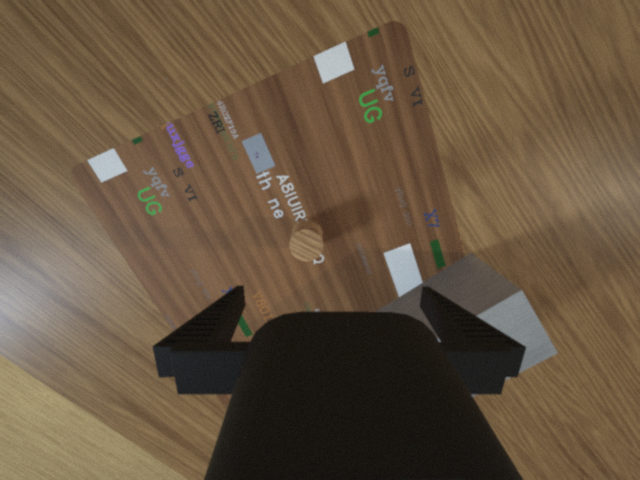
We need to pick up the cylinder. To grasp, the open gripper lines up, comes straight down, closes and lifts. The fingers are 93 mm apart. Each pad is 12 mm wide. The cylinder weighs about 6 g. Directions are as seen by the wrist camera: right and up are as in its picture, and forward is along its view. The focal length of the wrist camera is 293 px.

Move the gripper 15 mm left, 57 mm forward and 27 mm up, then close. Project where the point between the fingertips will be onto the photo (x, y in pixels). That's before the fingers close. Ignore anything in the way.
(308, 243)

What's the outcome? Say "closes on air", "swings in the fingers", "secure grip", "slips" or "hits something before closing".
secure grip
